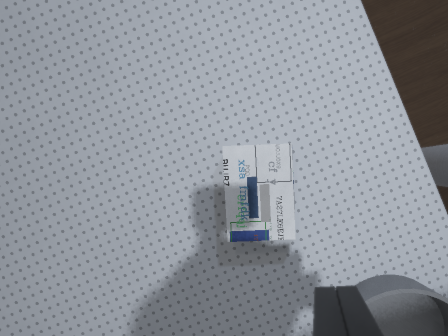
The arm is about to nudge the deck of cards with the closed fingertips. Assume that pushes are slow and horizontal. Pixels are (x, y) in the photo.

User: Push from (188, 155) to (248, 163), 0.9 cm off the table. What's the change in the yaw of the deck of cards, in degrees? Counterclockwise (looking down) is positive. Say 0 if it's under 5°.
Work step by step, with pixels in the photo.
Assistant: In the photo, it goes mostly right.
The center of mass is at (260, 192).
The push's line passes above the center of mass.
Pushing right, above the center of mass, turns it clockwise.
Answer: -21
